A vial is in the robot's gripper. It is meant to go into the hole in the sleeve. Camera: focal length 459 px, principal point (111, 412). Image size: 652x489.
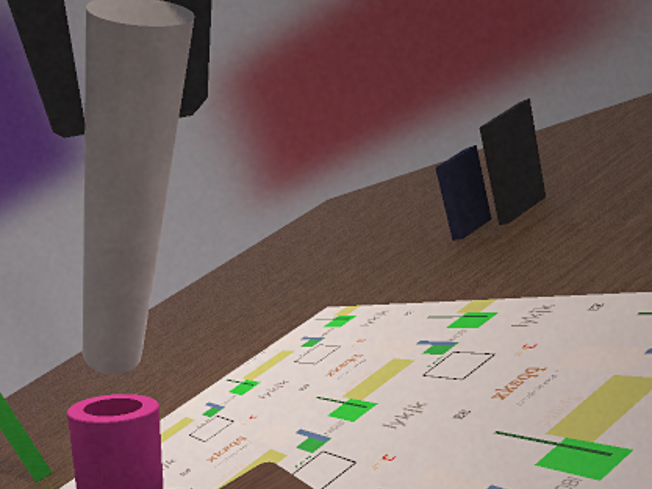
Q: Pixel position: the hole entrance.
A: (112, 406)
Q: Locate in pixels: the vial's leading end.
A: (111, 354)
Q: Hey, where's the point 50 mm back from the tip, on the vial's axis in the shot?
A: (123, 211)
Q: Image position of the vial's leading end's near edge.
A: (111, 374)
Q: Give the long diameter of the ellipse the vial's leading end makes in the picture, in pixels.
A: 53 px
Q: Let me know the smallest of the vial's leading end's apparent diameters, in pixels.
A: 38 px
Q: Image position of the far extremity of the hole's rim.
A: (112, 398)
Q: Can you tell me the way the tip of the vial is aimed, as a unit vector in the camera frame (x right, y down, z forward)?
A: [-0.06, 0.61, 0.79]
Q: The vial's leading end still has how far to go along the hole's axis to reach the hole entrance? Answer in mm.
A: 21 mm
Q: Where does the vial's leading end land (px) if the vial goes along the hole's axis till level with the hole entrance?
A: (116, 414)
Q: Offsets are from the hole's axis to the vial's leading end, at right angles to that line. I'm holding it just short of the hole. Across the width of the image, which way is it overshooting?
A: To the right.
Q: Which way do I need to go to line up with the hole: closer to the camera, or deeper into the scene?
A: Deeper into the scene.
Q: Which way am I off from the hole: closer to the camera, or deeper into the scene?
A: Closer to the camera.
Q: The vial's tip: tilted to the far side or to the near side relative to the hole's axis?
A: far side
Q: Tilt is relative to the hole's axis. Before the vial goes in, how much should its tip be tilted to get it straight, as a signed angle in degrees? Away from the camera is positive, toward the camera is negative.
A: -35°
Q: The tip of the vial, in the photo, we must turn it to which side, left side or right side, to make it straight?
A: right
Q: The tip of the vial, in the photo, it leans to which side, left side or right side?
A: left
